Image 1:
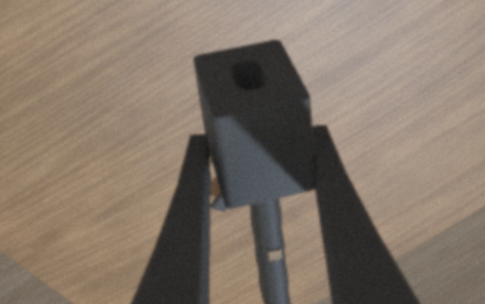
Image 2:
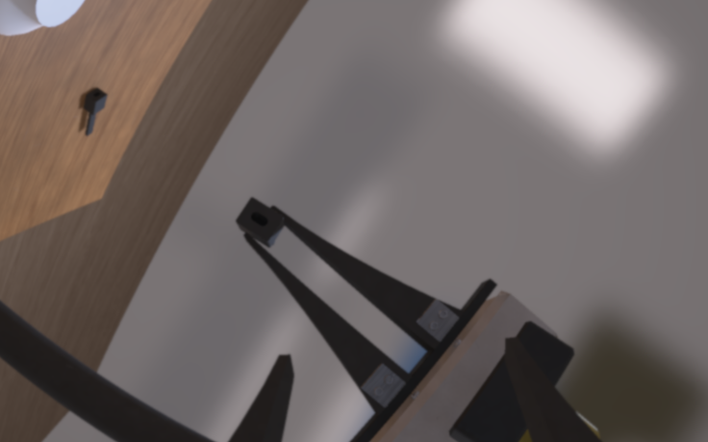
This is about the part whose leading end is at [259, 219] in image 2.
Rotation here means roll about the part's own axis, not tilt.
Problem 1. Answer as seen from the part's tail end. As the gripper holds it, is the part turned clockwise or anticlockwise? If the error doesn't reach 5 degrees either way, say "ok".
clockwise
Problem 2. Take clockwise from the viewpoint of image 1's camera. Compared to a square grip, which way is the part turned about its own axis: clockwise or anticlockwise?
anticlockwise
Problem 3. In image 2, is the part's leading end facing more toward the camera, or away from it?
toward
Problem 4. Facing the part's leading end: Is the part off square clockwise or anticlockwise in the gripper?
anticlockwise
